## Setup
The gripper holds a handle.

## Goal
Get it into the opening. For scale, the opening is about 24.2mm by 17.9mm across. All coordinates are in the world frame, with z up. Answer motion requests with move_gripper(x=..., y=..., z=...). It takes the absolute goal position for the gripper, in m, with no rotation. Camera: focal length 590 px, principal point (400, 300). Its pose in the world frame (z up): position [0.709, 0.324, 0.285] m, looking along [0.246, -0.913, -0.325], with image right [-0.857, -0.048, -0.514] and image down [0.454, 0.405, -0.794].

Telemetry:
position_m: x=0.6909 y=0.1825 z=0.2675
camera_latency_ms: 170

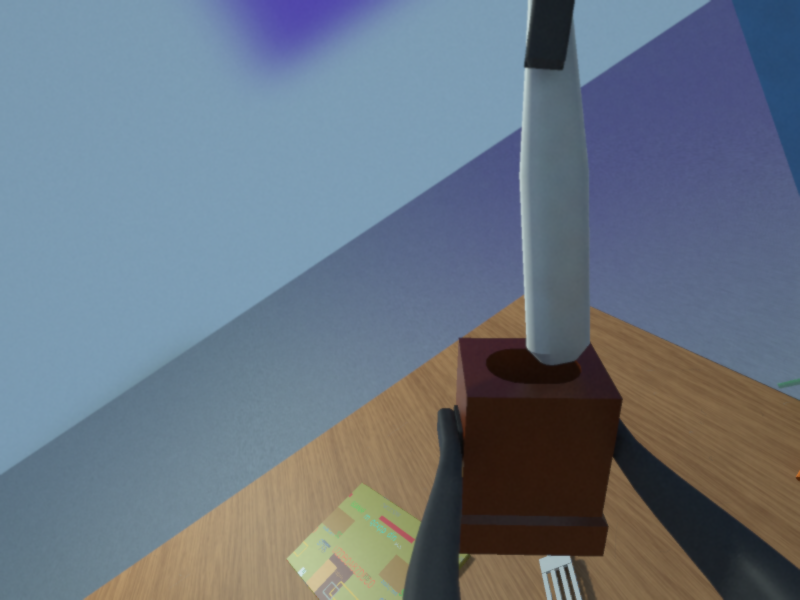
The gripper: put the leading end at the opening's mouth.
move_gripper(x=0.6974, y=0.1828, z=0.2691)
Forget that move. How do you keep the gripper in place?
move_gripper(x=0.6909, y=0.1825, z=0.2675)
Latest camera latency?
170 ms
